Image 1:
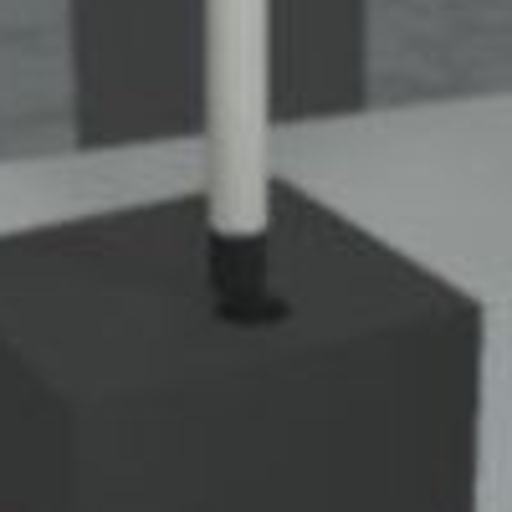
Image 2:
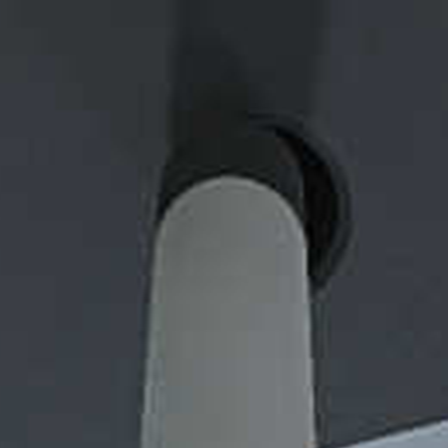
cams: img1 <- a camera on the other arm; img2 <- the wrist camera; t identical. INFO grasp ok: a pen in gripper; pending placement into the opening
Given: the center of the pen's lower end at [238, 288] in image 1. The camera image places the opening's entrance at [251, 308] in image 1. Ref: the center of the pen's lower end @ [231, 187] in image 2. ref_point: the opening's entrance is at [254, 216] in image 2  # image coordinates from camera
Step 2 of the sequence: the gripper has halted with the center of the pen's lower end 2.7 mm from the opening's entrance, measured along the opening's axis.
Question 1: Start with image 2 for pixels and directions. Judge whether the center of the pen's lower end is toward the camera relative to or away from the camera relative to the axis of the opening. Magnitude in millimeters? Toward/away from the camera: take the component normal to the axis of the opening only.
2.9 mm toward

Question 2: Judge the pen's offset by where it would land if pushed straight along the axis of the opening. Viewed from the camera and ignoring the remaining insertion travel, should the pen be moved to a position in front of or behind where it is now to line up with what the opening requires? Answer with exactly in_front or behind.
behind

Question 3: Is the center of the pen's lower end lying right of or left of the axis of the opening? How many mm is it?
1.6 mm left

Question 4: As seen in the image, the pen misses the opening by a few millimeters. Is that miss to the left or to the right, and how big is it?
To the left, 1.6 mm
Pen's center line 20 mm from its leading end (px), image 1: [237, 177]
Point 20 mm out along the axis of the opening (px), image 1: [249, 198]
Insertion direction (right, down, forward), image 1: [0.04, 0.92, 0.40]
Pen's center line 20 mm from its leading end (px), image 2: [230, 305]
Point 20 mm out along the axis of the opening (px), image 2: [252, 333]
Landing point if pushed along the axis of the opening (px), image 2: [232, 173]
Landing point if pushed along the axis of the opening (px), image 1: [238, 302]

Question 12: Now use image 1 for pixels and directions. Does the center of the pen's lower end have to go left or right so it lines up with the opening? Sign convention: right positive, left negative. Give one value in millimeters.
2.1
